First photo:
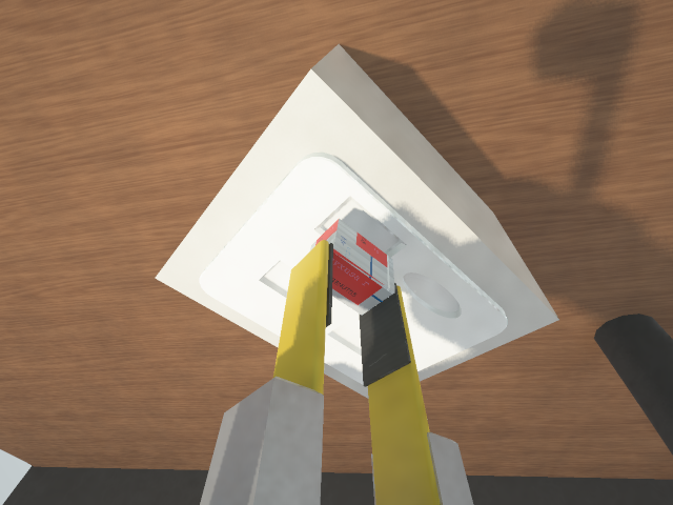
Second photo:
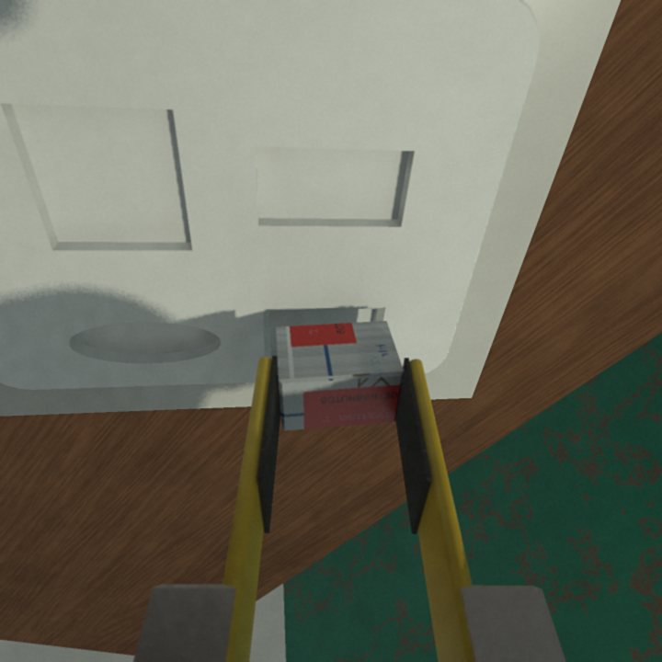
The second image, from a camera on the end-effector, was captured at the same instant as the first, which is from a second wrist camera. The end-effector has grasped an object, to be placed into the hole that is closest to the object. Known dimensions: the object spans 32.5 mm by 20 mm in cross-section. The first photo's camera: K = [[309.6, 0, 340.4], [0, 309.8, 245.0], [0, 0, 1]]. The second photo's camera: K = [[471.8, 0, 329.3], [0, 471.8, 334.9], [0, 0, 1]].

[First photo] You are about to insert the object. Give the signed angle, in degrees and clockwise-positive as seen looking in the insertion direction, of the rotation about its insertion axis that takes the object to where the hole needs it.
+2°
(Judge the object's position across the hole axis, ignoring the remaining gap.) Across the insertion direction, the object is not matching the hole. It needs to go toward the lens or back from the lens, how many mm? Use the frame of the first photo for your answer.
Toward the lens, 2 mm.
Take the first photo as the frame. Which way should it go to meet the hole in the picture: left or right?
Right
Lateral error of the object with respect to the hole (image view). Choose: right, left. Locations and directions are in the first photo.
Left
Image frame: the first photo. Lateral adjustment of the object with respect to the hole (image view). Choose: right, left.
Right
